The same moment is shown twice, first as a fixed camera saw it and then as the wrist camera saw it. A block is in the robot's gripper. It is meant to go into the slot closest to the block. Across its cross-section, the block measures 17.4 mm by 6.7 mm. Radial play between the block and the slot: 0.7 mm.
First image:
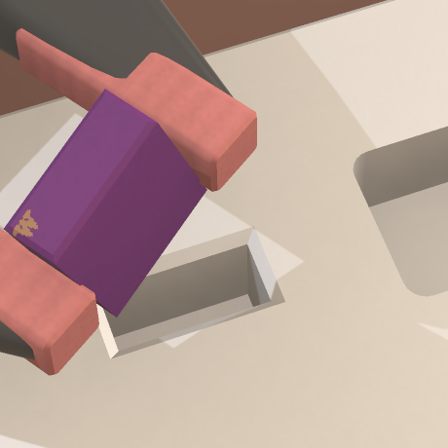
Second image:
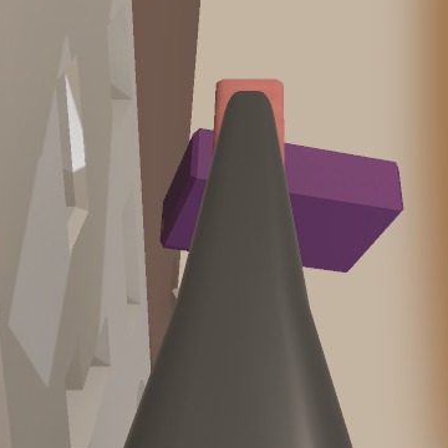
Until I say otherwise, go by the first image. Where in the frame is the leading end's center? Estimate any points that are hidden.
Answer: [139, 238]

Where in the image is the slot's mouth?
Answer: [183, 291]

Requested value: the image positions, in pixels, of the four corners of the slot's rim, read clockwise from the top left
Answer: [96, 286], [247, 238], [271, 295], [117, 345]

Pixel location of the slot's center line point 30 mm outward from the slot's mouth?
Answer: [174, 156]

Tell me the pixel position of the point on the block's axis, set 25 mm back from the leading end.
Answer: [81, 176]

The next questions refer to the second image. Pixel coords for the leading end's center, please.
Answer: [175, 189]

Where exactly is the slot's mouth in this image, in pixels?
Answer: [73, 152]

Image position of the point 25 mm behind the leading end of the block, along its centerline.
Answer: [368, 219]

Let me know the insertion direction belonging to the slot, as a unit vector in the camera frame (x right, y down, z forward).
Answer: [-1.00, 0.00, 0.00]

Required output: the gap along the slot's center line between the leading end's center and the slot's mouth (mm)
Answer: 12 mm

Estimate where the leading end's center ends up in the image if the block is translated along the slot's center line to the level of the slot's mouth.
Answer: [72, 189]

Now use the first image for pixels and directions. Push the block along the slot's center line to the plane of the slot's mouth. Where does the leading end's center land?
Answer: [145, 290]

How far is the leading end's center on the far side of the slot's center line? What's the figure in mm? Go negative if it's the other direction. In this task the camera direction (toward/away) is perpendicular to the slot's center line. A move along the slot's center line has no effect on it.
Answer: +1

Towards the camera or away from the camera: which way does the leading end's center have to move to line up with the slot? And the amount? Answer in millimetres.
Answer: Towards, 1 mm

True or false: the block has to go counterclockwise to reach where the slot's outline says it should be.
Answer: False.

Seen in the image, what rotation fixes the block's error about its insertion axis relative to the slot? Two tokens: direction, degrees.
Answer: clockwise 33

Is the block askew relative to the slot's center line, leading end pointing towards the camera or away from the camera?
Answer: Away

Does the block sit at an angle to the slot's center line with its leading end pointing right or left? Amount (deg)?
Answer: Right, 12 deg

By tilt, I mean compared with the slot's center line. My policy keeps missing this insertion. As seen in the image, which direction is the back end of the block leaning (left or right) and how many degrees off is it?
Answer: Left, 12 degrees
